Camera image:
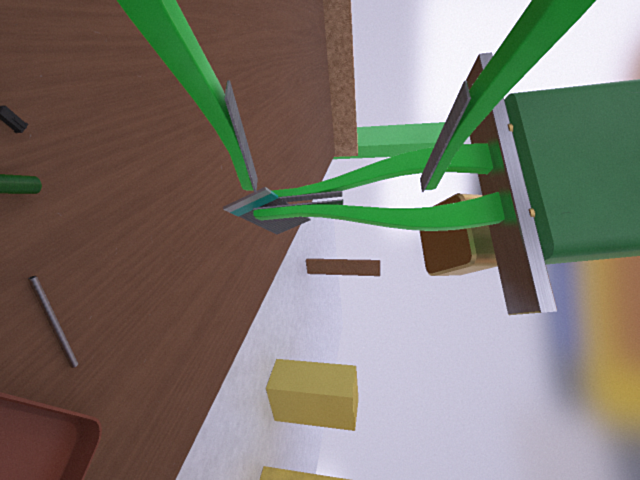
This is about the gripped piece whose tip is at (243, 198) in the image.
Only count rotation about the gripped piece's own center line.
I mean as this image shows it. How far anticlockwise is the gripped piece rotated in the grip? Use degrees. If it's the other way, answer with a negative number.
12
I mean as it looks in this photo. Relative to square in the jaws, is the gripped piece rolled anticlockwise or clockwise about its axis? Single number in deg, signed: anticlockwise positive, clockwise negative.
12
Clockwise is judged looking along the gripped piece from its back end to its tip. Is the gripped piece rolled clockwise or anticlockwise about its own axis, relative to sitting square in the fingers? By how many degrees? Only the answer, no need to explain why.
clockwise, 12°
